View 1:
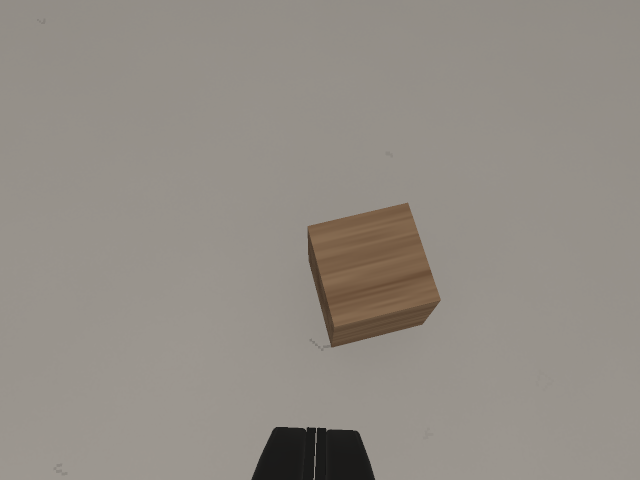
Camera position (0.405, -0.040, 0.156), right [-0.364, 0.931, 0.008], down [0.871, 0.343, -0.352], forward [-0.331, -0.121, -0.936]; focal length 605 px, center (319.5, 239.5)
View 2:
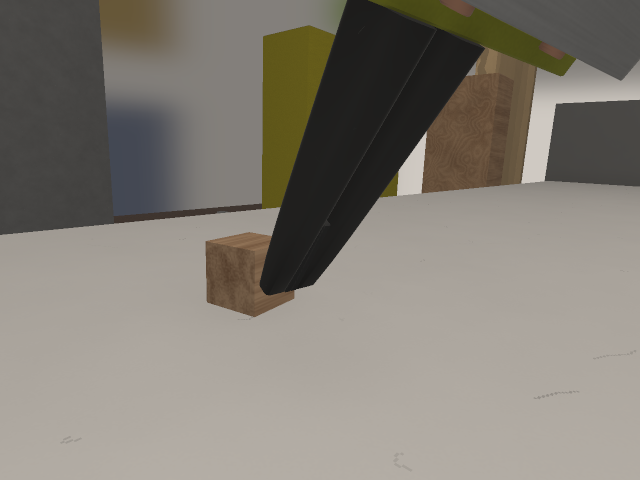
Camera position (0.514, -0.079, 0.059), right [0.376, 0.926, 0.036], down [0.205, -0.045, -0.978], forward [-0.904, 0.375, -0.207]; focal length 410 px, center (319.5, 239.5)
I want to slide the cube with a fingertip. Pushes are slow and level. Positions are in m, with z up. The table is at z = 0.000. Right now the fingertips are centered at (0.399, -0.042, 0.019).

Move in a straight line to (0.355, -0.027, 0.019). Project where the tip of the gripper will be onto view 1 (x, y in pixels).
(446, 281)

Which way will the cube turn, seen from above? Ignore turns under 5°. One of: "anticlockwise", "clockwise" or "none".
anticlockwise

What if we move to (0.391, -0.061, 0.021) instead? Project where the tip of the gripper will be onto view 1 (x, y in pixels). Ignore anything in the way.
(250, 368)
